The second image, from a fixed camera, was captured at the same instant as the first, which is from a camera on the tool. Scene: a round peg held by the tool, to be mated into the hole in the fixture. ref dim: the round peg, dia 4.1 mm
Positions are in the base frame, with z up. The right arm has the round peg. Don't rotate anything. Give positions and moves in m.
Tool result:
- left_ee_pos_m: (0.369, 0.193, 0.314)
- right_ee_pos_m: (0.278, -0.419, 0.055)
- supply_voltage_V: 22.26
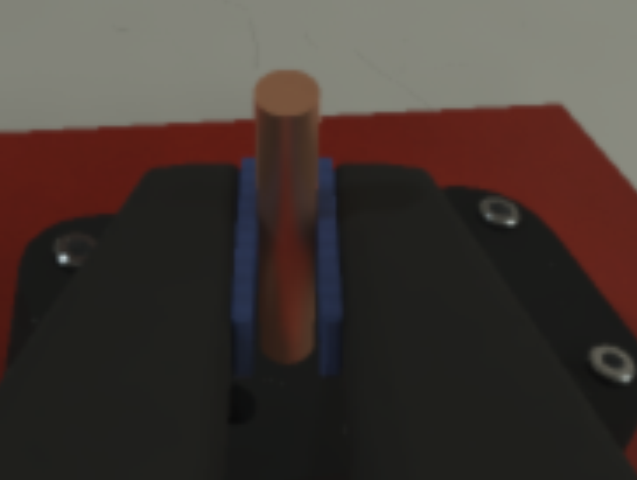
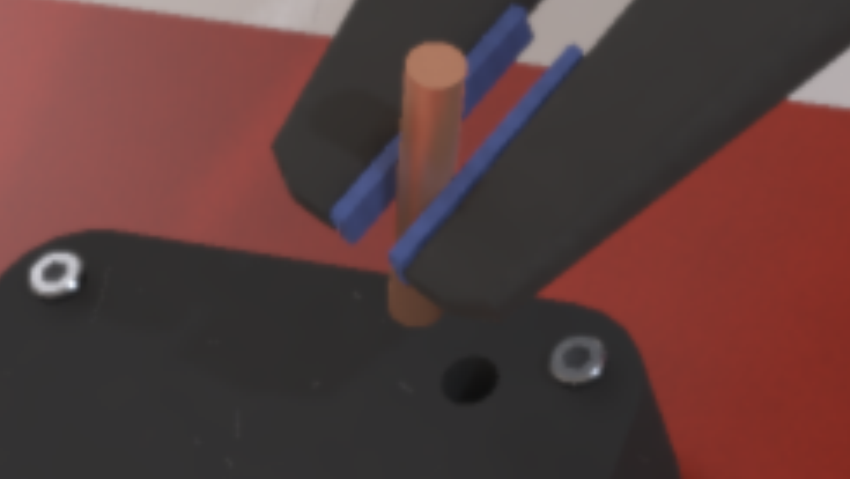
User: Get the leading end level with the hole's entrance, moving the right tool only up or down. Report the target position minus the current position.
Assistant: (0.000, 0.000, -0.008)
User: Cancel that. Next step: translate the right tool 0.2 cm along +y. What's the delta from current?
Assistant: (0.000, 0.002, 0.000)
